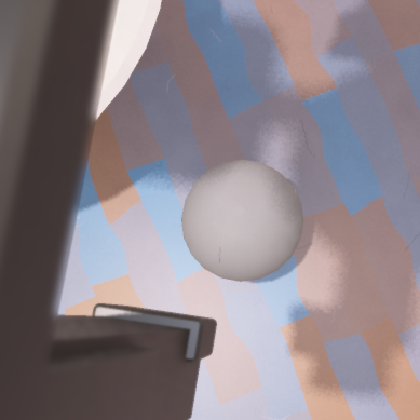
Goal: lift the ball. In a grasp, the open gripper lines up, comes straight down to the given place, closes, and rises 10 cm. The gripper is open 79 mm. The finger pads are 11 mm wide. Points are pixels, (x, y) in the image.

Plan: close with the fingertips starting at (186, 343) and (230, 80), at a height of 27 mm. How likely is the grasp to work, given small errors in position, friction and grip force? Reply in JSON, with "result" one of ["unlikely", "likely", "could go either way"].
{"result": "could go either way"}
